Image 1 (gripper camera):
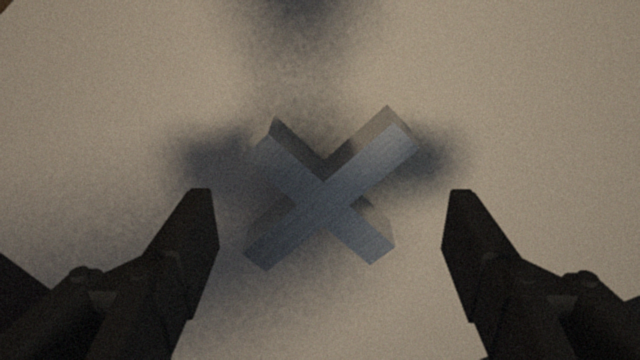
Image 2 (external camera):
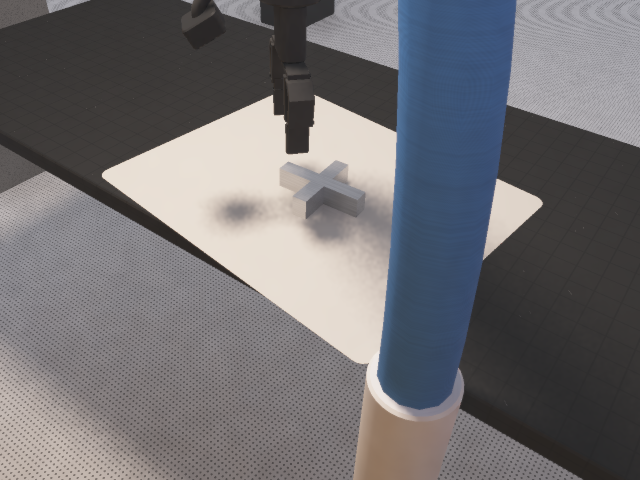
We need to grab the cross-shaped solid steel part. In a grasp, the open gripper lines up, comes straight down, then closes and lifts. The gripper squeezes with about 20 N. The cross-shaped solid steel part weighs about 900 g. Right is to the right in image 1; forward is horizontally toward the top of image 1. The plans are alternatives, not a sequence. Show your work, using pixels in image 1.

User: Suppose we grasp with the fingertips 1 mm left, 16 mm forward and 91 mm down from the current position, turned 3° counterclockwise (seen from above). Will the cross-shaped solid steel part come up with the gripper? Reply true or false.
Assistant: Open fingertips: (251, 102) and (405, 95)
Their height above the table: 10 mm
Way in: clear.
The fingers overlap it by 18 mm from their tips.
They only catch its edge, so the first finger pushes it aside.
Answer: false

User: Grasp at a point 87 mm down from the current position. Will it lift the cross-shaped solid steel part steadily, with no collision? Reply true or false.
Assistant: Open fingertips: (255, 129) and (405, 129)
Their height above the table: 14 mm
Way in: a finger hits the cross-shaped solid steel part at (409, 156).
Answer: false

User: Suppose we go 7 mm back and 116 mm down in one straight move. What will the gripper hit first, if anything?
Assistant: Path of the gripper's tip: (329, 219) to (329, 122)
Height above the table: 101 mm to -15 mm
After 73 mm, a finger hits the cross-shaped solid steel part at (408, 156).
Answer: The cross-shaped solid steel part
